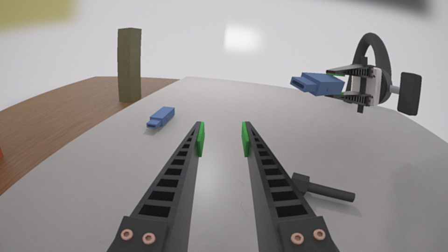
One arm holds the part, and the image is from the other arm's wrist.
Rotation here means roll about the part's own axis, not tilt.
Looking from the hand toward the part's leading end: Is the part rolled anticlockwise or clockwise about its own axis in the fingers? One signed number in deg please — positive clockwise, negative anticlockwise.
-18.2
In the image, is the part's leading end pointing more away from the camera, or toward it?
toward
